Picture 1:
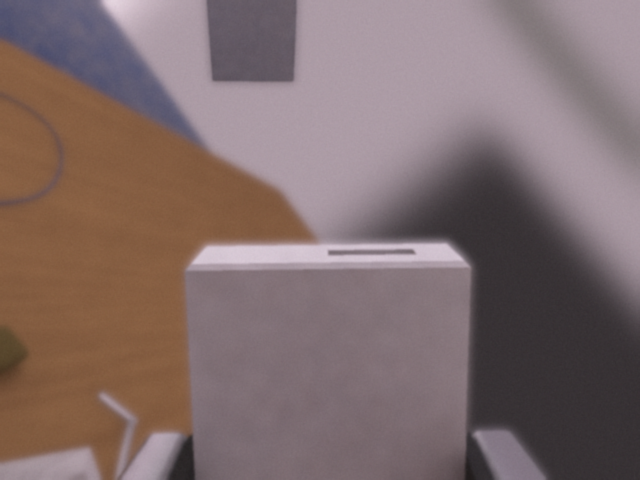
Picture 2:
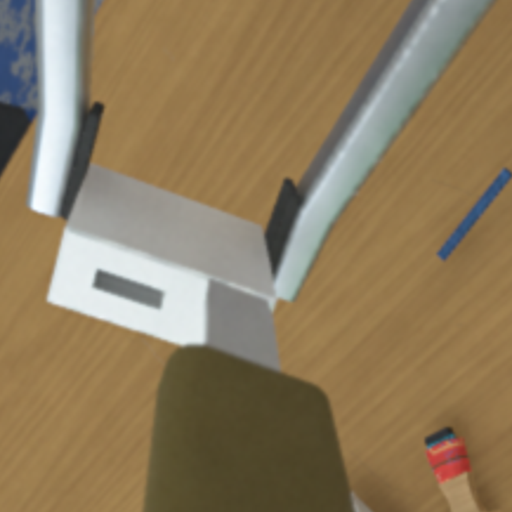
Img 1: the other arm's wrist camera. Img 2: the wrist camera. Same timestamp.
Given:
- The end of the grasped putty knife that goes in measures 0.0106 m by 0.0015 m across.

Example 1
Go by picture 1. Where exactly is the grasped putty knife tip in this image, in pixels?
[253, 82]
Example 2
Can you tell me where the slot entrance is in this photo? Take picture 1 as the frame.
[371, 252]
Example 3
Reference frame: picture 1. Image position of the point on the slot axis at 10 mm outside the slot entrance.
[371, 184]
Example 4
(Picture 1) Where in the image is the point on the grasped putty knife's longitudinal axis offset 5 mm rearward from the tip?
[252, 38]
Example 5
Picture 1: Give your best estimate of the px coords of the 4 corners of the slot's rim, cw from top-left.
[327, 250], [412, 249], [416, 254], [328, 255]
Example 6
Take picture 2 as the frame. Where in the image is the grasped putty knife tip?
[237, 291]
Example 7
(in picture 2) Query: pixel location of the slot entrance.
[129, 289]
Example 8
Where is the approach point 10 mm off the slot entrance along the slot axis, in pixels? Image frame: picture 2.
[125, 308]
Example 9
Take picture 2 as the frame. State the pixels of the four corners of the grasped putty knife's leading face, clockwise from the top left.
[209, 277], [267, 299], [265, 304], [207, 282]
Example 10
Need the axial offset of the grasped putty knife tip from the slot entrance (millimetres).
24 mm
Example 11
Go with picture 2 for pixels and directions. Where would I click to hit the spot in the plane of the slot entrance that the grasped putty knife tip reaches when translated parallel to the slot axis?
[233, 247]
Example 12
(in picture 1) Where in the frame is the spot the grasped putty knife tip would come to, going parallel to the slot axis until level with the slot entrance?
[259, 275]
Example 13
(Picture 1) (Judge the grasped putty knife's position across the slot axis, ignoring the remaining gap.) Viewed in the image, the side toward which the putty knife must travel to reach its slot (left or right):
Right
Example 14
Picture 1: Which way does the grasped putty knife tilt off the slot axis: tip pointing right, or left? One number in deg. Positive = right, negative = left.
-1
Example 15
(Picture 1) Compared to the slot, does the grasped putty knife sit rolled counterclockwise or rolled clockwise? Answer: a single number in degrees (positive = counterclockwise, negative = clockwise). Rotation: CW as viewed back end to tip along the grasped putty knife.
-2
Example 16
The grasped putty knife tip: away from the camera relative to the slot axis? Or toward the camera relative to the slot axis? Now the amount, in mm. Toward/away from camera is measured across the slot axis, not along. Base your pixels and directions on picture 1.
Toward, 14 mm
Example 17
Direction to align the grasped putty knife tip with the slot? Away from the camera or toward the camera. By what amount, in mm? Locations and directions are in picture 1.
Away, 14 mm
